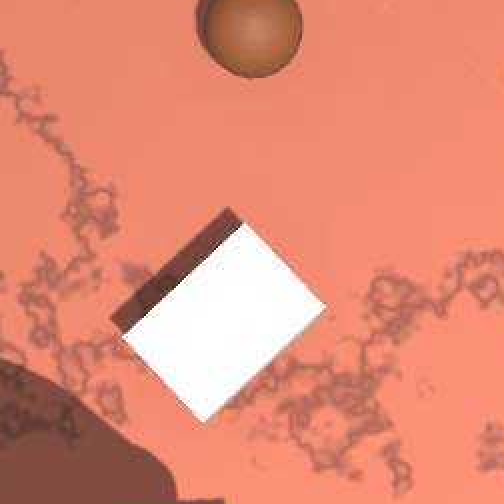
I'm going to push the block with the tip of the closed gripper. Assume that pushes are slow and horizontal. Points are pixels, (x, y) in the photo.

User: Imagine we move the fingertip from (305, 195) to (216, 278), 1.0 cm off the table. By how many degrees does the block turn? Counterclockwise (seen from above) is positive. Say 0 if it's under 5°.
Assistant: 25
